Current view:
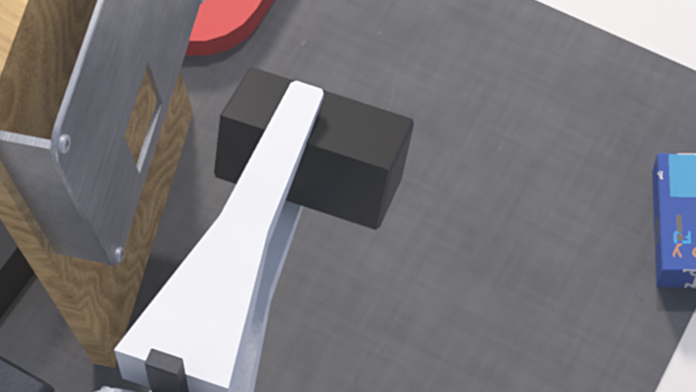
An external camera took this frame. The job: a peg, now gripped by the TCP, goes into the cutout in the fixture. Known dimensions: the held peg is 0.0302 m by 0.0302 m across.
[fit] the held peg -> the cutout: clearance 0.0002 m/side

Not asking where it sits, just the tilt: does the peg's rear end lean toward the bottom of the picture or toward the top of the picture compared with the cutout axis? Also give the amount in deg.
7 degrees down

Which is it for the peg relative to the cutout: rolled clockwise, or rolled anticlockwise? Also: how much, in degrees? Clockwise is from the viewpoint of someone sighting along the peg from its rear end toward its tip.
24 degrees clockwise

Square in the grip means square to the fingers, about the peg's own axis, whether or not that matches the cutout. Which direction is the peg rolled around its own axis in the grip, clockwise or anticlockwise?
Clockwise

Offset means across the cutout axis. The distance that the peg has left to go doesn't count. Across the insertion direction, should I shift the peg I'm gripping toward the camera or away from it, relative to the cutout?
I should shift it toward the camera.

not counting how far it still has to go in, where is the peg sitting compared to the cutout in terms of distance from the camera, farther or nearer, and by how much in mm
farther, 2.9 mm
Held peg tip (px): [230, 121]
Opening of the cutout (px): [143, 118]
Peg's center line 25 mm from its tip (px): [295, 142]
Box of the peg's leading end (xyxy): [213, 70, 247, 172]
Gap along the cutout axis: 31.3 mm
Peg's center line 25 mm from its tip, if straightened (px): [296, 133]
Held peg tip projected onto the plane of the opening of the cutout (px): [148, 105]
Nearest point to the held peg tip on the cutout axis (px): [226, 134]
